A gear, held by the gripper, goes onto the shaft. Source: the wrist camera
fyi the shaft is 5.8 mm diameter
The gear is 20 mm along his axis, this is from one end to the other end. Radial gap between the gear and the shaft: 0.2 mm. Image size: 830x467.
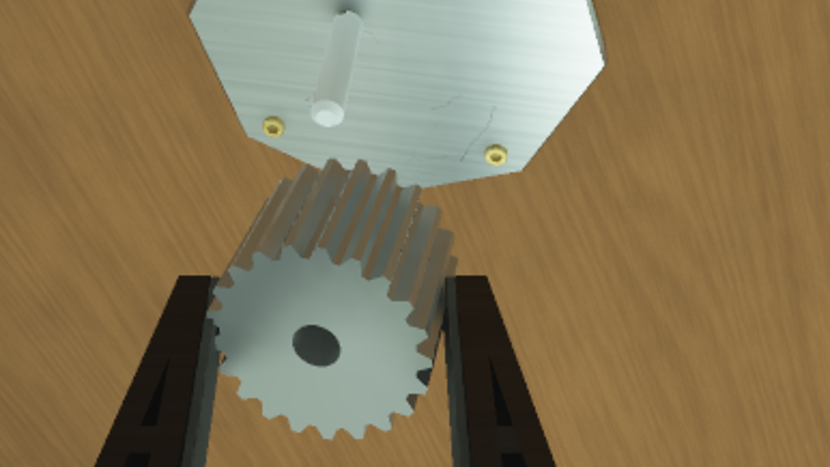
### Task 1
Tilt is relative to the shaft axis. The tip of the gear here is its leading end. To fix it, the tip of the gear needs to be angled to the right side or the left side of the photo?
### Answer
It needs to be angled to the left side.
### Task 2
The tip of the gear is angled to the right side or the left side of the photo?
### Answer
It is angled to the right side.
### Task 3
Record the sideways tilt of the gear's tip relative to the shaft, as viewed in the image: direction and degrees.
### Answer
Right, 9°
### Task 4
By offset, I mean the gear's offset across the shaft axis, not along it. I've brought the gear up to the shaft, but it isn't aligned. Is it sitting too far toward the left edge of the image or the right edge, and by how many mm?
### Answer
The right edge, 8.5 mm
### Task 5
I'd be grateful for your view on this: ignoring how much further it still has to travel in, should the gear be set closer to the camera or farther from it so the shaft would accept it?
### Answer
farther
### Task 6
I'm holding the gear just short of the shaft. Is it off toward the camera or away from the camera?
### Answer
It's off toward the camera.
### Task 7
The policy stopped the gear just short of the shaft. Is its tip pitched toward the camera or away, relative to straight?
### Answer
Its tip is pitched away from the camera.
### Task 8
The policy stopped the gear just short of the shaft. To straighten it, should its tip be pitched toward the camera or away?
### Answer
Its tip should be pitched toward the camera.
